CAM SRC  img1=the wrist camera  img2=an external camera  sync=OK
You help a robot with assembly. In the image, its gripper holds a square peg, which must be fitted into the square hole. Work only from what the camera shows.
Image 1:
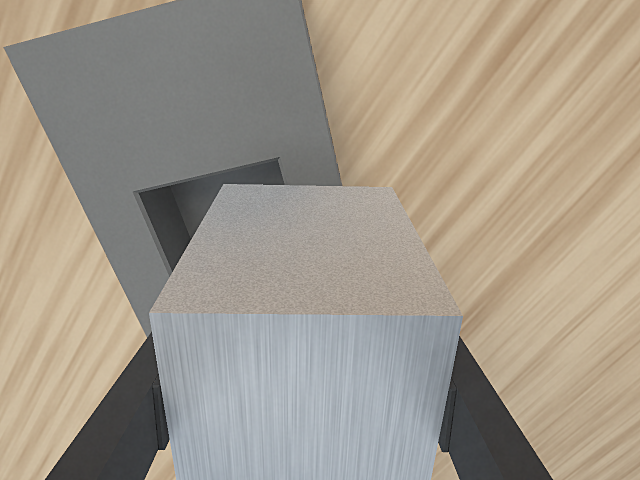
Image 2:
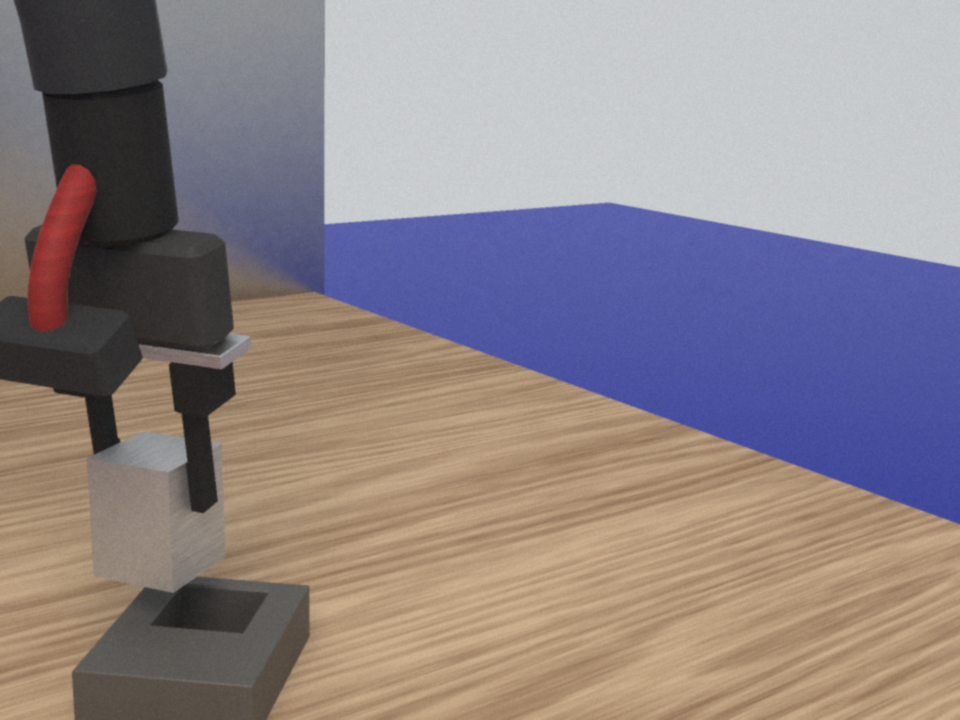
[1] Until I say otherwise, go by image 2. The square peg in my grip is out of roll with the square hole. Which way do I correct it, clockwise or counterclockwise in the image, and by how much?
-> Counterclockwise, by 15°.
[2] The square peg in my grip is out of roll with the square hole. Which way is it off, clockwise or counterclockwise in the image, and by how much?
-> Clockwise, by 15°.
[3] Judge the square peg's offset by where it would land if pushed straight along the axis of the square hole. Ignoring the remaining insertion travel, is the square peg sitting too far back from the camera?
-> Yes.
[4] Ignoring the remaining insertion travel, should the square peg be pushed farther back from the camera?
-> No.
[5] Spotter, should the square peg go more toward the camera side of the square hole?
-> Yes
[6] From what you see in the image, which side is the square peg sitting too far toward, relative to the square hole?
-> The left
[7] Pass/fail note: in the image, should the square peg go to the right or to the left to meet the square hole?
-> To the right
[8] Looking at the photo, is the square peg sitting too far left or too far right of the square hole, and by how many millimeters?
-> Too far left, 21.0 mm
